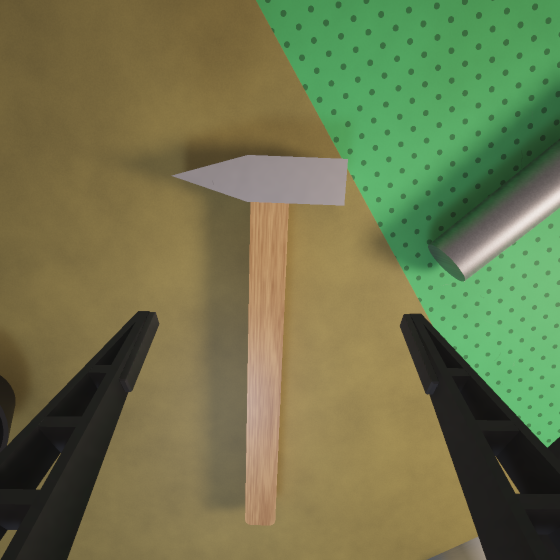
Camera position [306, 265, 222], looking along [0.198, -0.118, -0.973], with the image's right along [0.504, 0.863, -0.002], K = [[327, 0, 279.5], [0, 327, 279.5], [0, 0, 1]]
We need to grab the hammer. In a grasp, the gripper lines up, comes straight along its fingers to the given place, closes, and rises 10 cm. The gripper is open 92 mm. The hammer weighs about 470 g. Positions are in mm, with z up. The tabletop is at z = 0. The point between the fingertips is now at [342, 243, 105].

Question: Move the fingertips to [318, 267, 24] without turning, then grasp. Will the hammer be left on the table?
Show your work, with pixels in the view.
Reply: Open fingertips: [216, 217] and [371, 219]
Their height above the table: 24 mm
Way in: clear.
Between the pads: nothing. They close 4 mm short of it.
Answer: Yes

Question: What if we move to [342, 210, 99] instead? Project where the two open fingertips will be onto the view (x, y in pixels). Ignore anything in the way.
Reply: [97, 350] and [323, 352]

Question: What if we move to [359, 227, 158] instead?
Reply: [60, 485] and [450, 488]

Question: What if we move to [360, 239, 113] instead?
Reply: [169, 369] and [420, 371]

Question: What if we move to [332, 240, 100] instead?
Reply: [140, 296] and [377, 298]
